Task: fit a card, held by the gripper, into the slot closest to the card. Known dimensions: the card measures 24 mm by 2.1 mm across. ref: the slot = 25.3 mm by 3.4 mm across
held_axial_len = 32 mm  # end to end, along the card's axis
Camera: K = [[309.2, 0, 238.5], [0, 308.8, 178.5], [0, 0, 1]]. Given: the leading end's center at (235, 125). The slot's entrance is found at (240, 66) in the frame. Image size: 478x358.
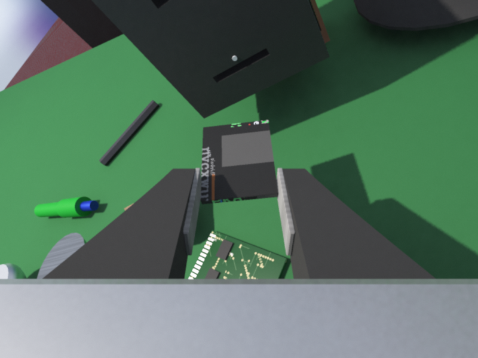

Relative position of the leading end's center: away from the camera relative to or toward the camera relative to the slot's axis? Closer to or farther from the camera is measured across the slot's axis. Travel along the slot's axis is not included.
Away

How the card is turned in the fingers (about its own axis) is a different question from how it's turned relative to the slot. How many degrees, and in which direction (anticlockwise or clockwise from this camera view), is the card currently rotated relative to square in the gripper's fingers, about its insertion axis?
7°, anticlockwise

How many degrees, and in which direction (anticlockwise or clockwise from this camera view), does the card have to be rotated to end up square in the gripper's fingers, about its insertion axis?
7°, clockwise

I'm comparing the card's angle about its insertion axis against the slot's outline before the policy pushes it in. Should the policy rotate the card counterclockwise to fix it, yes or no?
Yes.

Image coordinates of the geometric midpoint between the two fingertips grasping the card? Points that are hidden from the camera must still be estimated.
(238, 178)

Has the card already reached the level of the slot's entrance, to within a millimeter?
No

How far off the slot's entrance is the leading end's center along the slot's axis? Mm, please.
28.8 mm

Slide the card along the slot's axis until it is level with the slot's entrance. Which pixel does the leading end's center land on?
(233, 76)

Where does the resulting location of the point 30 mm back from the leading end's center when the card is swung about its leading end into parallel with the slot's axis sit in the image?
(239, 193)
